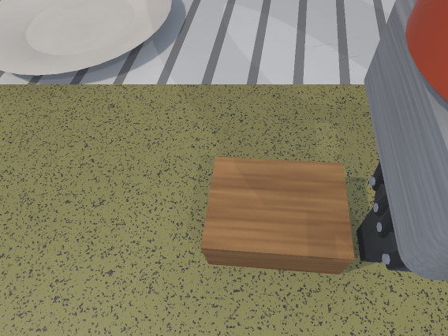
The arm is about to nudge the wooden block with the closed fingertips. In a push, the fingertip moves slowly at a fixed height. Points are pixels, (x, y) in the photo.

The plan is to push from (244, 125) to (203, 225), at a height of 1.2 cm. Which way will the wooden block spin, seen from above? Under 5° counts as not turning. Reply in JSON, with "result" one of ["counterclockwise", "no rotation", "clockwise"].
{"result": "counterclockwise"}
